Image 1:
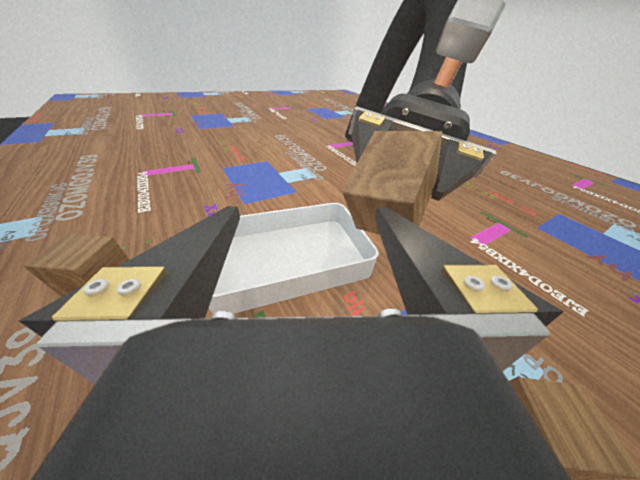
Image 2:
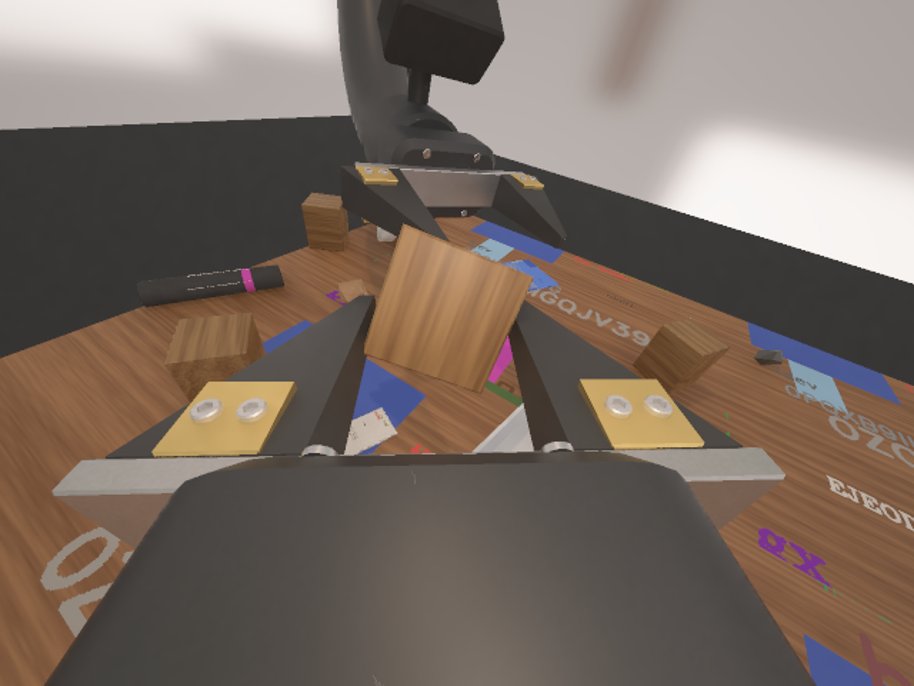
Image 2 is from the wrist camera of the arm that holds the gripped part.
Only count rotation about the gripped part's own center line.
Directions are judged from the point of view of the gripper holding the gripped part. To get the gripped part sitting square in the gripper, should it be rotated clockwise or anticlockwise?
Anticlockwise
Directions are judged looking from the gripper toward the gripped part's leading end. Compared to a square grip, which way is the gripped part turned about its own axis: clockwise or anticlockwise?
Clockwise
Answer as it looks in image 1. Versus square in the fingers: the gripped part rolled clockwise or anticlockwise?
Anticlockwise
